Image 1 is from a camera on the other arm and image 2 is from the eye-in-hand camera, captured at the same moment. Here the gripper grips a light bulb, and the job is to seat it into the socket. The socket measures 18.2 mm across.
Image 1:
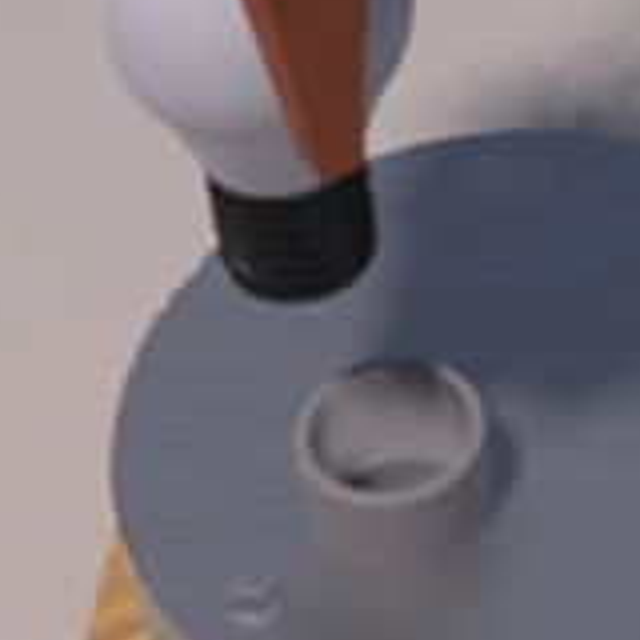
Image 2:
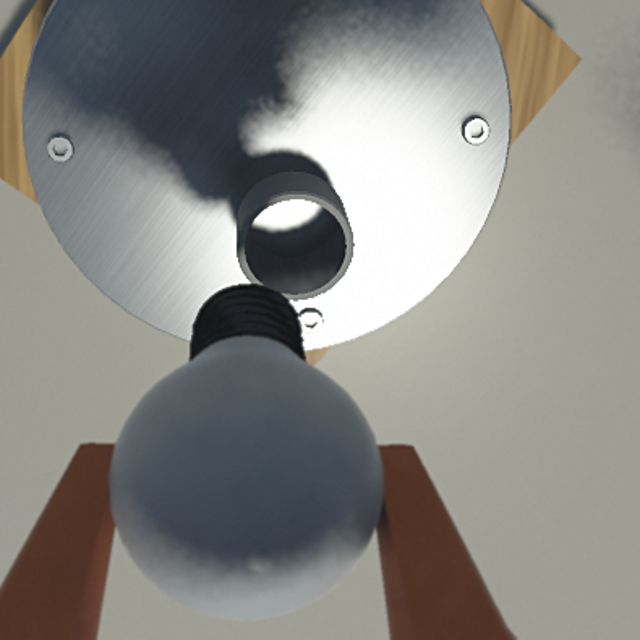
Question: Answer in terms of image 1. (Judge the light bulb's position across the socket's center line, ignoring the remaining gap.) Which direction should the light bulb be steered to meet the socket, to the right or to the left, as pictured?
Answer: It should be steered to the right.
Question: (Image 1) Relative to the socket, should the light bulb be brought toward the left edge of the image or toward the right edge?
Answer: It should be brought toward the right edge.
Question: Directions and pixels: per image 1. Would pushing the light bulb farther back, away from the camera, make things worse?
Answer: Yes
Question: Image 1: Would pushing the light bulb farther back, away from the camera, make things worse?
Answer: Yes
